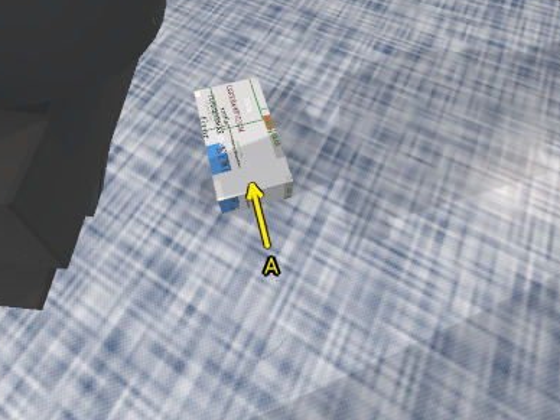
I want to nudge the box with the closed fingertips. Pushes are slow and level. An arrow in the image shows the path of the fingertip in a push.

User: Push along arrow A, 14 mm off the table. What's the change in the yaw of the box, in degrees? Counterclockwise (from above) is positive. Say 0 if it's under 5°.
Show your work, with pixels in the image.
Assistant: The push goes from (267, 246) to (252, 185).
In the image, it goes mostly up.
The center of mass is at (241, 142).
The push's line passes through the center of mass.
Pushing up, through the center of mass, slides it with almost no turn.
Answer: 0
